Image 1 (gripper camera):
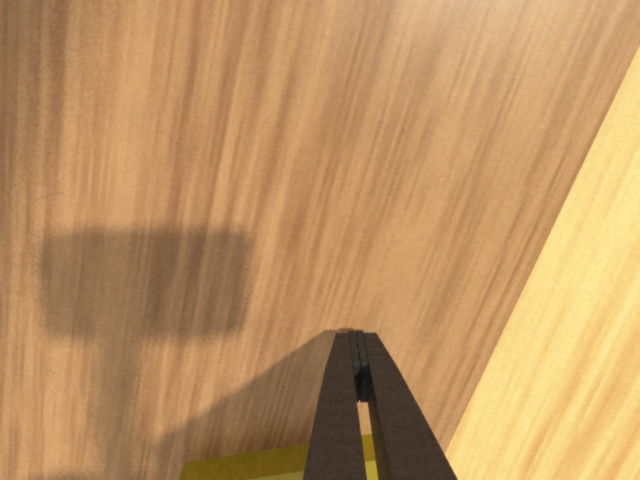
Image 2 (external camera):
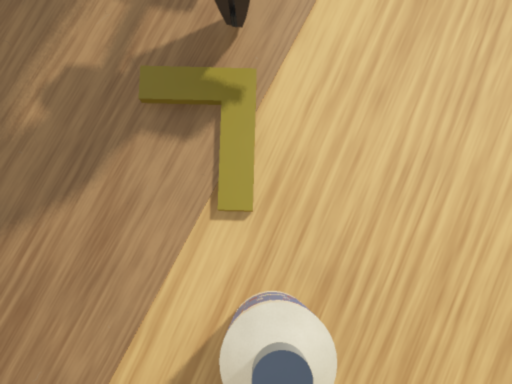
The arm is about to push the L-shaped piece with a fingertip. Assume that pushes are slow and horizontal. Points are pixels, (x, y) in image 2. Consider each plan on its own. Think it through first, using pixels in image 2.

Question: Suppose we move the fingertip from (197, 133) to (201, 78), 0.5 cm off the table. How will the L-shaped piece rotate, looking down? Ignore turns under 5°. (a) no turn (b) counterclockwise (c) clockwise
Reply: Center of mass: (217, 119)
Looking along the push, its line passes 1.5 cm left of the center of mass.
Pushing on the left turns it clockwise.
Answer: c

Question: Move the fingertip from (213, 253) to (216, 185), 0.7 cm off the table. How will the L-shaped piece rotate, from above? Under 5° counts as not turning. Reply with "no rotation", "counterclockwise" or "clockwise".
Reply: Center of mass: (217, 119)
Looking along the push, its line passes 0.1 cm right of the center of mass.
That leaves almost no lever to turn it.
Answer: no rotation

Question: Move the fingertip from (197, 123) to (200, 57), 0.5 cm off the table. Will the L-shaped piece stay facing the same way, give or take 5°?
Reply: Center of mass: (217, 119)
Looking along the push, its line passes 1.5 cm left of the center of mass.
Pushing on the left turns it clockwise.
Answer: No

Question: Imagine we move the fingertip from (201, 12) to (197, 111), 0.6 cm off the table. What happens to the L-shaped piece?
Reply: Center of mass: (217, 119)
Looking along the push, its line passes 1.5 cm right of the center of mass.
Pushing on the right turns it counterclockwise.
Answer: It slides, and turns counterclockwise by about 10° (seen from above).

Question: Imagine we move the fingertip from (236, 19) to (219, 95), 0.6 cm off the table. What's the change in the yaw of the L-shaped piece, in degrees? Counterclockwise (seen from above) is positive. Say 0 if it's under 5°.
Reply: Center of mass: (217, 119)
Looking along the push, its line passes 0.3 cm right of the center of mass.
That leaves almost no lever to turn it.
Answer: 0
